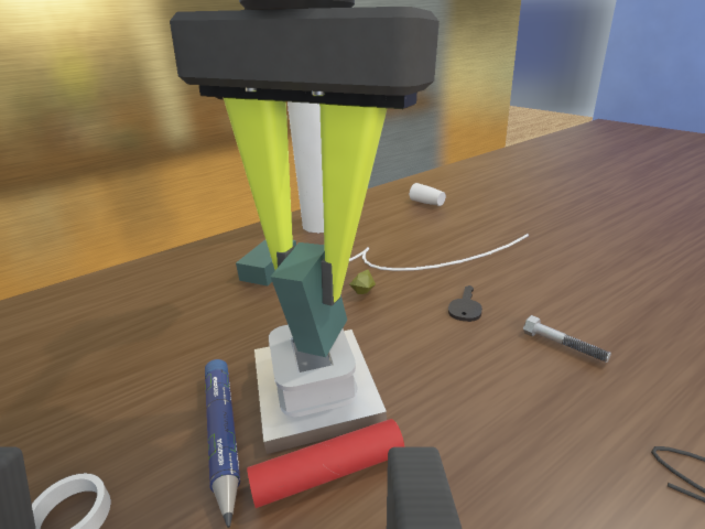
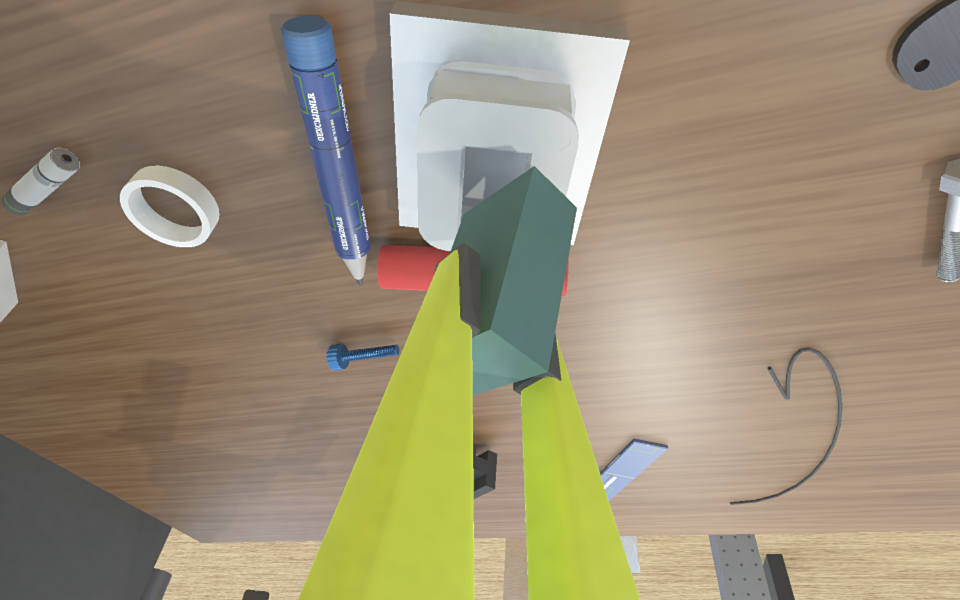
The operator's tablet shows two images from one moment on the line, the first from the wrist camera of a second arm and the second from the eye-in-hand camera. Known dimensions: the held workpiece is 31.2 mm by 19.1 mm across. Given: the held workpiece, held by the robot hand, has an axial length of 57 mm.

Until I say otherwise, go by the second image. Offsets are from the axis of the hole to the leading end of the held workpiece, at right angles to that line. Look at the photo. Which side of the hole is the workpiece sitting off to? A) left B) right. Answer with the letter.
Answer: B

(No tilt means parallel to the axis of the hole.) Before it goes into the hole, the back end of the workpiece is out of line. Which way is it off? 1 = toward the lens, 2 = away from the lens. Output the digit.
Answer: 2

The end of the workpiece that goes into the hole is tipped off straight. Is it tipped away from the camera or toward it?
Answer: toward

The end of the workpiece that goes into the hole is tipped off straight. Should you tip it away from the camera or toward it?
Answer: away

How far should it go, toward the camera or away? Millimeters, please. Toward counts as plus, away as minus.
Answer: -1 mm

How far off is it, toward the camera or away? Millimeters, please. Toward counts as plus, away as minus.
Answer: +1 mm

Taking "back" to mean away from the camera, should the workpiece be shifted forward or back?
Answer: back

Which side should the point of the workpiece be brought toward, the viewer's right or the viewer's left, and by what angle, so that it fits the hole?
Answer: The viewer's left, 8.5°

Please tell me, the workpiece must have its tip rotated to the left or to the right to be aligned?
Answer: To the left.

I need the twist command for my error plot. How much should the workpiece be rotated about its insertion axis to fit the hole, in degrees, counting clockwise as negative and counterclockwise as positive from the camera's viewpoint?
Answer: 38.8°

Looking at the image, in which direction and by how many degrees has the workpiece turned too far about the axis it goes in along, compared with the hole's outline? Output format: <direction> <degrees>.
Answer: clockwise 38.8
